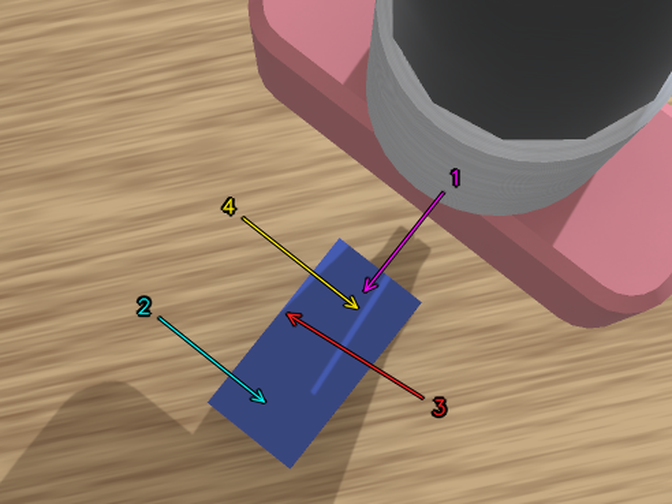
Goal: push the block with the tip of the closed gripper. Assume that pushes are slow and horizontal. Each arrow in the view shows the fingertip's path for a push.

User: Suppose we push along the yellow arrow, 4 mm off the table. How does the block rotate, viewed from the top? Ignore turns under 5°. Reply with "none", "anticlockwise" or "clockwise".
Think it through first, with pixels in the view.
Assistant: The push goes from (243, 218) to (356, 307).
In the view, it goes mostly right.
The center of mass is at (315, 354).
The push's line passes above the center of mass.
Pushing right, above the center of mass, turns it clockwise.
Answer: clockwise
